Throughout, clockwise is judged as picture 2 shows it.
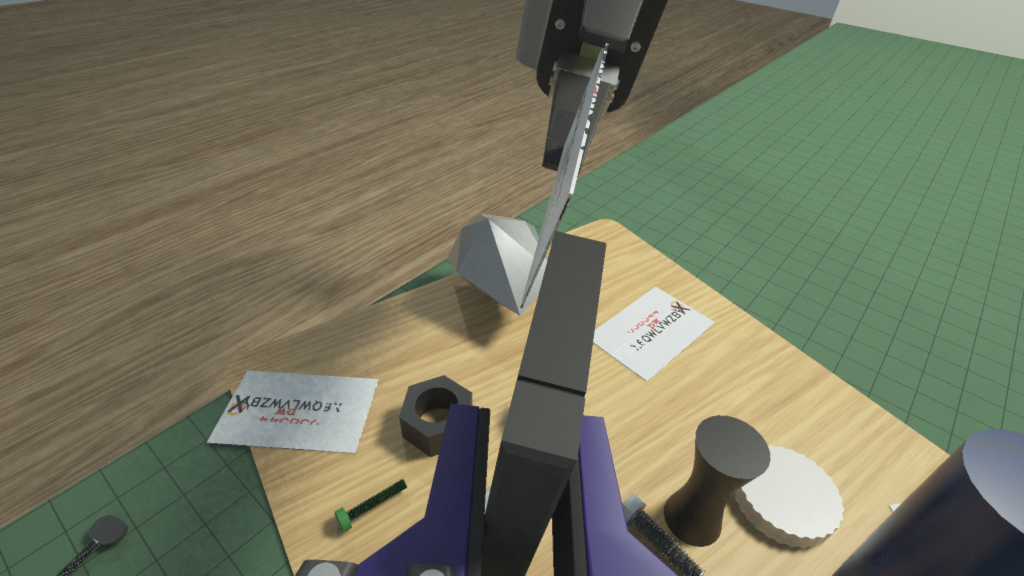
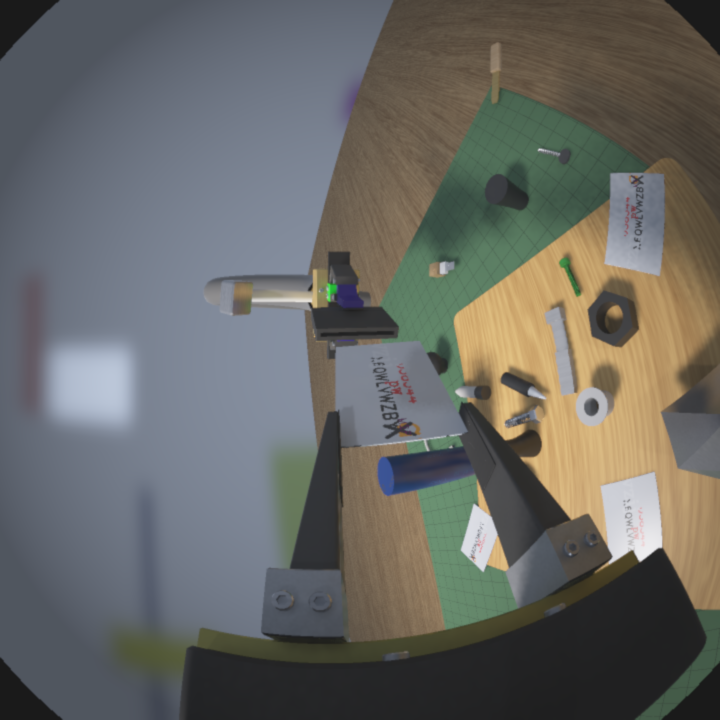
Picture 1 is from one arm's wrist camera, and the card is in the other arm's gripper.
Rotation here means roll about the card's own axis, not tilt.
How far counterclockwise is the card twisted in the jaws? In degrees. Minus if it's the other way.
+3
